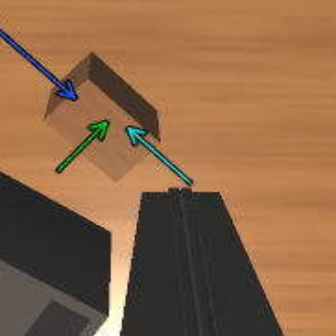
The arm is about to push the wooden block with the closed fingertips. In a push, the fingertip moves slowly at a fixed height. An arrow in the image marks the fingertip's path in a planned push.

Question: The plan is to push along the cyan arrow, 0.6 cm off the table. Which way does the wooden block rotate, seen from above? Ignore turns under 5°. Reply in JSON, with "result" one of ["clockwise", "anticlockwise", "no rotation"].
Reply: {"result": "no rotation"}
